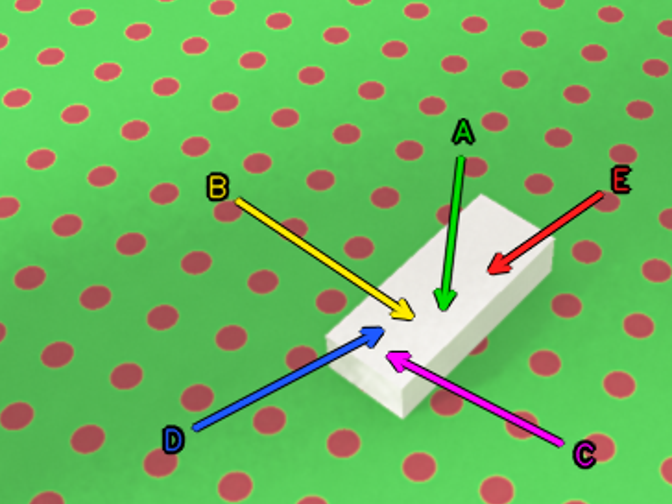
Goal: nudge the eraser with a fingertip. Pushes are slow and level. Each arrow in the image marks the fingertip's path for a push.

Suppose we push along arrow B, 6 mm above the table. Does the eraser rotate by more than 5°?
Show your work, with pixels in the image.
The push goes from (238, 201) to (410, 316).
In the image, it goes mostly right.
The center of mass is at (443, 301).
The push's line passes below the center of mass.
Pushing right, below the center of mass, turns it counterclockwise.
Answer: Yes.
